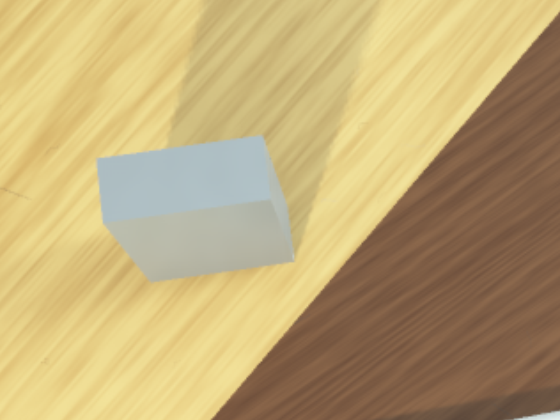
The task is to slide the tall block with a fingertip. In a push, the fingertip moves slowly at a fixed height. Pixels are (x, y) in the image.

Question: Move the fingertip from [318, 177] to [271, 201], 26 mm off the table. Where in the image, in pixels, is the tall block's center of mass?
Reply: [202, 214]

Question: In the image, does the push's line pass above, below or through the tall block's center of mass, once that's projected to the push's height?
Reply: Through it

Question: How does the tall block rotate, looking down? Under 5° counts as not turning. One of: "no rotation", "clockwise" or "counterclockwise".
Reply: no rotation
